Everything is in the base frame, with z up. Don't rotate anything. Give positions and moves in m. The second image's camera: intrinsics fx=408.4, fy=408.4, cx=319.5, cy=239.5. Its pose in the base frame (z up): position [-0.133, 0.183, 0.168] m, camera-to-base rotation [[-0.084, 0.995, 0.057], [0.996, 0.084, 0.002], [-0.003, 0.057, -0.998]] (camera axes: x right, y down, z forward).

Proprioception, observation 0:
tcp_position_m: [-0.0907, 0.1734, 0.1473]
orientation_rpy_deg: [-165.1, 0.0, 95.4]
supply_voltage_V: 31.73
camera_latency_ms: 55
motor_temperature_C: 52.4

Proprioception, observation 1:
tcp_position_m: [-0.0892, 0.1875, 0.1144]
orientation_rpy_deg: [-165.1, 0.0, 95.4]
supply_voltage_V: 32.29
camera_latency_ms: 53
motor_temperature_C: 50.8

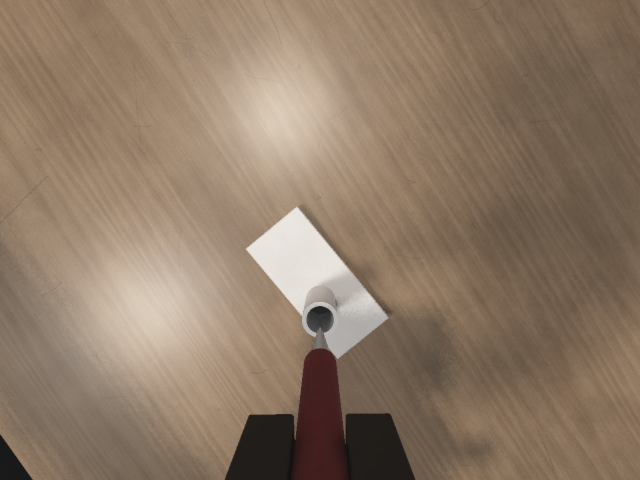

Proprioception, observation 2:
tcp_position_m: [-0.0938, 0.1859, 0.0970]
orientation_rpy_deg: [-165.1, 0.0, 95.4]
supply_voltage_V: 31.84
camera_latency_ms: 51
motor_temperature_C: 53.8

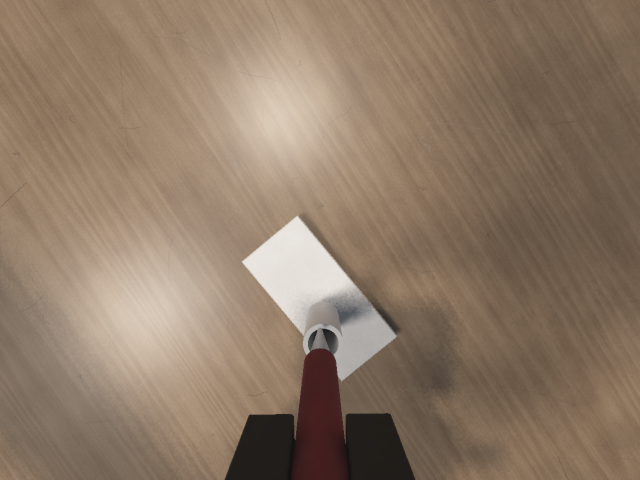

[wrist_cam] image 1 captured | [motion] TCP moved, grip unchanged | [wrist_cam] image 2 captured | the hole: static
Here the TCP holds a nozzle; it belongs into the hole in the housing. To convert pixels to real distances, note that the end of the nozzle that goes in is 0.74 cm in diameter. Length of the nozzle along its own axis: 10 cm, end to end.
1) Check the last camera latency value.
51 ms
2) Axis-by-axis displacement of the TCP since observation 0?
[-0.0031, 0.0125, -0.0503]
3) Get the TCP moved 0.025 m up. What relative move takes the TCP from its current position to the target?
[0.0000, 0.0000, 0.0250]
